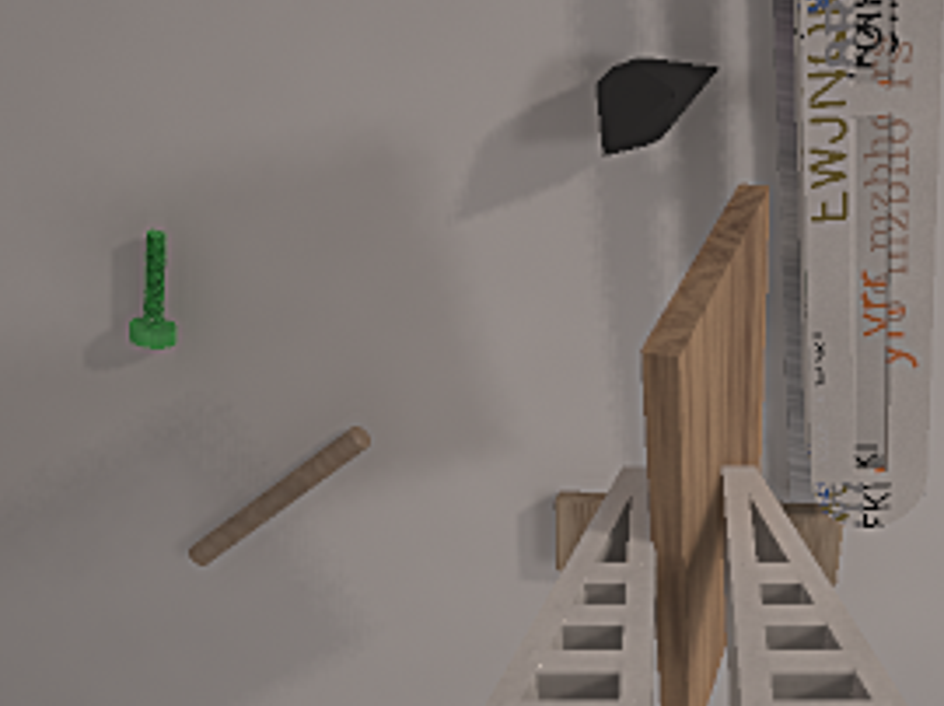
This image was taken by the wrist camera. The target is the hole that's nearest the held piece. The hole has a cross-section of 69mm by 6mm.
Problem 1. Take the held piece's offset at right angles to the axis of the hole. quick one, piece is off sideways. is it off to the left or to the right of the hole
to the left
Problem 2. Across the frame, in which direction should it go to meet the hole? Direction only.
right
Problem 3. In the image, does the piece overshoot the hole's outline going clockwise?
Yes.
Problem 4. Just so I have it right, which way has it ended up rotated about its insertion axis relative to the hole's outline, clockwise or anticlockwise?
Clockwise
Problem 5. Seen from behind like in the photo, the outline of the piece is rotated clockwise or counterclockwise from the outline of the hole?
clockwise
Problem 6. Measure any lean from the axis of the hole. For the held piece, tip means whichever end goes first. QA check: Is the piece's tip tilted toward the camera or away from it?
The tip is tilted 7° toward the camera.
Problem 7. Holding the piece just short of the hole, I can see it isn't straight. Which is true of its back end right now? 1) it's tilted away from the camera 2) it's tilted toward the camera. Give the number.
1
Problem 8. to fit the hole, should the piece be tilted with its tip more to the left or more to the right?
left
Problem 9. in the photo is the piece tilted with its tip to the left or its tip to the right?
right
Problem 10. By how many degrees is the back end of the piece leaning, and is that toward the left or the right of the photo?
15°, toward the left.
